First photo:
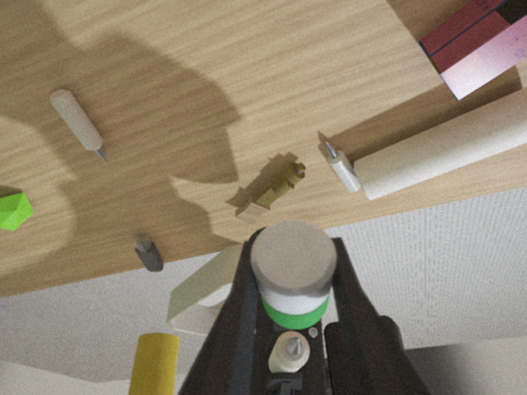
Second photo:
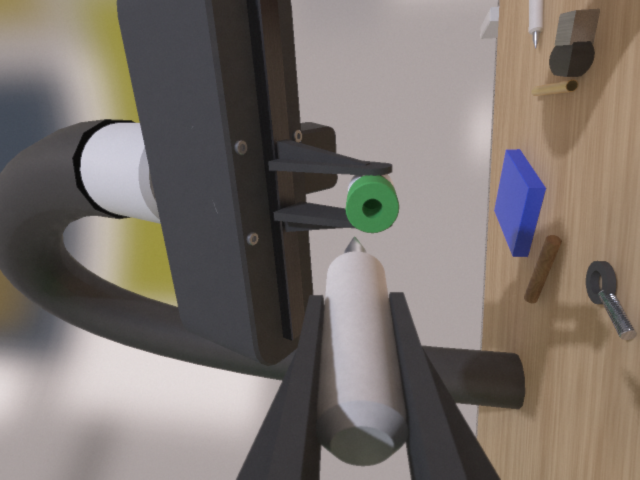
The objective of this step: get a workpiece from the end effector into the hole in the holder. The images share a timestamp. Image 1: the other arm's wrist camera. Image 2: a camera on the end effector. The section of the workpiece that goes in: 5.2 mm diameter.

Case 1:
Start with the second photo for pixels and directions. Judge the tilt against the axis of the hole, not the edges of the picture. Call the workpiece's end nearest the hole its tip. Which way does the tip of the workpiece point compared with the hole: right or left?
Left
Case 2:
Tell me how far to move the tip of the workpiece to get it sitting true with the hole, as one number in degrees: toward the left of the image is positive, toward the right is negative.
-2.0°
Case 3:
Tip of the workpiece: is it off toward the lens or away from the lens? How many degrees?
Toward the lens, 8.3°
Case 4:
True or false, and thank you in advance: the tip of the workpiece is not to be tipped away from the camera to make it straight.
False
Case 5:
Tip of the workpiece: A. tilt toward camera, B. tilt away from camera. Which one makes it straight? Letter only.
B
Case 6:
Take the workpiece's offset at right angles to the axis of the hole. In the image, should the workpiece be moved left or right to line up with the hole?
Right
